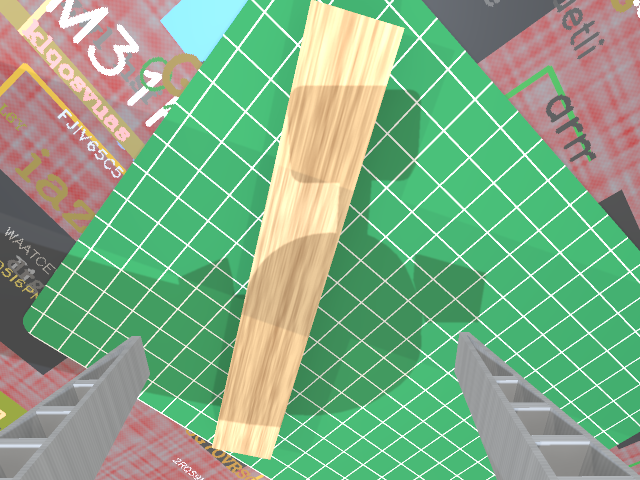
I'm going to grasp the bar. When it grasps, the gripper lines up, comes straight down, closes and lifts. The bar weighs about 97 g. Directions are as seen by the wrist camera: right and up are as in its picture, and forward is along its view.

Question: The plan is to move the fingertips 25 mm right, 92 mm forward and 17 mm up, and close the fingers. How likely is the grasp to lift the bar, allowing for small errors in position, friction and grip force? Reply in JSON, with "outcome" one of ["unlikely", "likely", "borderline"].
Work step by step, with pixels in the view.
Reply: Open fingertips: (263, 276) and (441, 273)
Their height above the table: 8 mm
Way in: a finger hits the bar at (260, 269).
Answer: {"outcome": "unlikely"}

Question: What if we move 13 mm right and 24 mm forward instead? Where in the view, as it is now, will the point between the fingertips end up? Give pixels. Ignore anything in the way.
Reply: (336, 335)

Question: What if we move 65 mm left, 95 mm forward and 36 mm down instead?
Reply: (194, 367)

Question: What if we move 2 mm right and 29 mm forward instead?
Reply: (307, 332)

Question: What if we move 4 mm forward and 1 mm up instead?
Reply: (300, 345)
